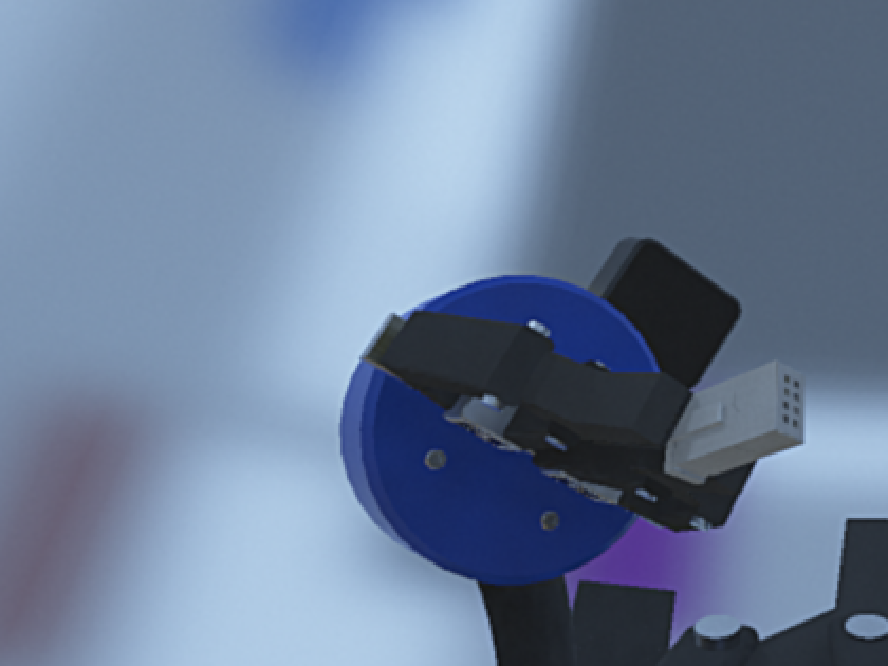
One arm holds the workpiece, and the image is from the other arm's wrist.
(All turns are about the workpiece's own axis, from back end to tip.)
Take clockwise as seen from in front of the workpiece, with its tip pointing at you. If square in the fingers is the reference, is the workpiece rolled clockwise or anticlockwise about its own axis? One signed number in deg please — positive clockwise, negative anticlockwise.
-14
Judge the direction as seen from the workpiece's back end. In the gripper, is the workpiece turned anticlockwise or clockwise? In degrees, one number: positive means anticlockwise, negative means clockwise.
-14
